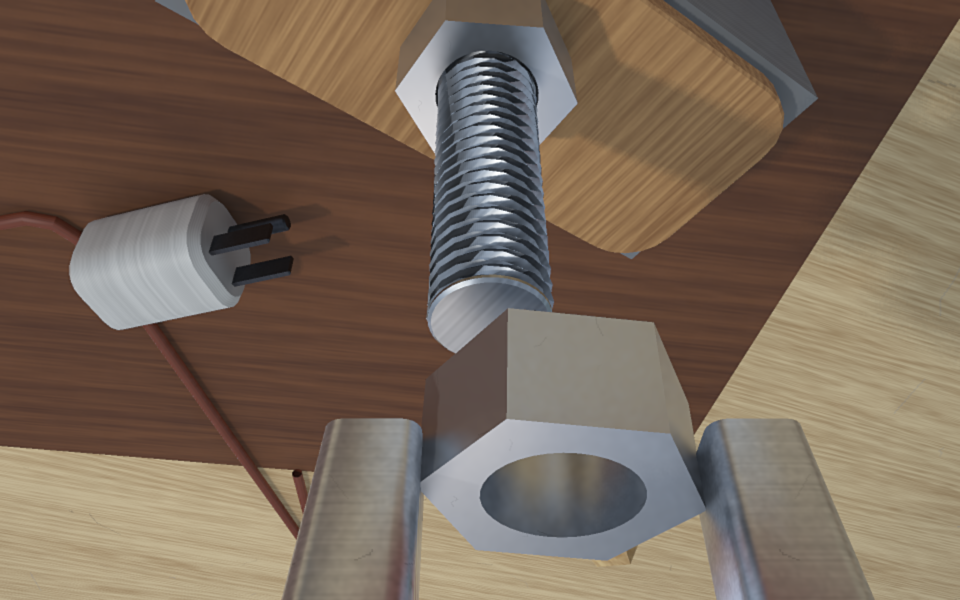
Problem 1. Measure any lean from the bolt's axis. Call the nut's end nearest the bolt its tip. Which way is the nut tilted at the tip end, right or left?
Right

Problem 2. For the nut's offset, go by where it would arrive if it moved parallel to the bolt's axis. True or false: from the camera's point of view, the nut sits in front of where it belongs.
True

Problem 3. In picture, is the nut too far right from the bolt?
Yes

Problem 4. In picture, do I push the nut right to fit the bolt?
No
